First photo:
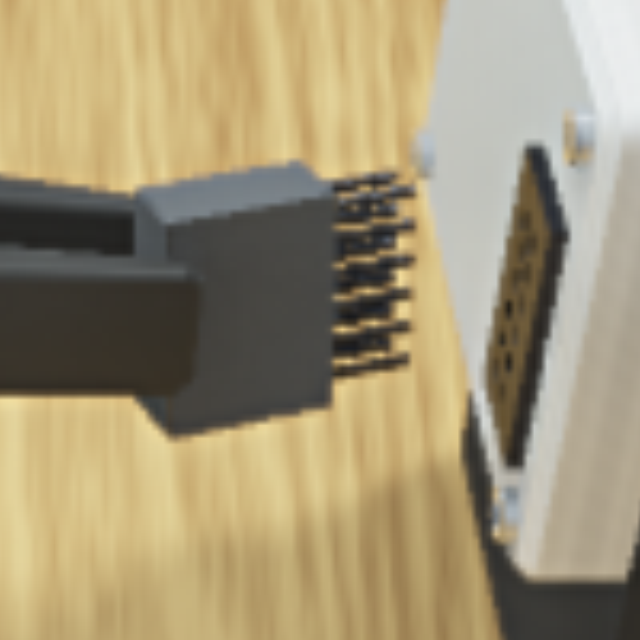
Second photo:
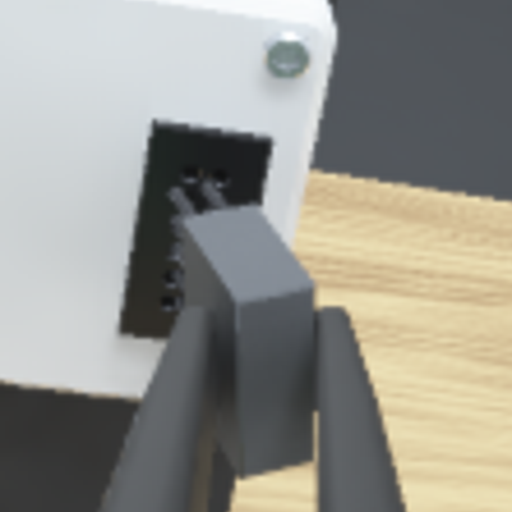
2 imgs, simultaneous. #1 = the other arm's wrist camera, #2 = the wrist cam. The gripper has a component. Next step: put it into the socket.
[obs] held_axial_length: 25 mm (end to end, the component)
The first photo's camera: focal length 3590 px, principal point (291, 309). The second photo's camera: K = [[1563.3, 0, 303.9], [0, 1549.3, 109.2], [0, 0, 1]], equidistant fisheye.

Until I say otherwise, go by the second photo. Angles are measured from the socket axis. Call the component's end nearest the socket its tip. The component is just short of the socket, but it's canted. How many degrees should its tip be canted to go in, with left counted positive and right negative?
-17°
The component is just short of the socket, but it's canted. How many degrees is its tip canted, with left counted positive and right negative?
+17°
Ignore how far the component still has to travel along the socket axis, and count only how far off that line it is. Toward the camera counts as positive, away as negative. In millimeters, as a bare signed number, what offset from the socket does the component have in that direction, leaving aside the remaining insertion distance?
3.8
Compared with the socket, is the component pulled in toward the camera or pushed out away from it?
Pulled in
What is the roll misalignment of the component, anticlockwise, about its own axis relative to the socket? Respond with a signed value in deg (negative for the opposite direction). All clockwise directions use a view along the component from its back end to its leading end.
12
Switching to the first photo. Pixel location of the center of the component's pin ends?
(402, 268)
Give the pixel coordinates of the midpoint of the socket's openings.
(514, 307)
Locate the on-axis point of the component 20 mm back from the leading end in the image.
(205, 305)
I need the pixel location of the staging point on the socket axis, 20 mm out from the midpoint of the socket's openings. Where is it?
(304, 302)
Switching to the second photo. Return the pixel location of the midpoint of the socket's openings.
(193, 242)
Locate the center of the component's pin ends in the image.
(193, 258)
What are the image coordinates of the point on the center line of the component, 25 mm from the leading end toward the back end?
(276, 384)
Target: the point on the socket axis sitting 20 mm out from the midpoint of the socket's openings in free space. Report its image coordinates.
(197, 329)
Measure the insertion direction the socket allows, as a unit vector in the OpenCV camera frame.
[-0.08, -0.39, 0.92]
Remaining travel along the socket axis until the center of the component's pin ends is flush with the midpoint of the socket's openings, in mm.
11.0 mm
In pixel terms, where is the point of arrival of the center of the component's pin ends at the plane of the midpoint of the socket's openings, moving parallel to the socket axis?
(192, 213)
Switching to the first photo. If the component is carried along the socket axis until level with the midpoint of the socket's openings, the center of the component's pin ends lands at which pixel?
(518, 271)
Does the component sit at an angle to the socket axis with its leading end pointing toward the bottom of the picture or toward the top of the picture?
Up
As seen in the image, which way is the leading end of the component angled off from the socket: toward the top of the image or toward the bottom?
top
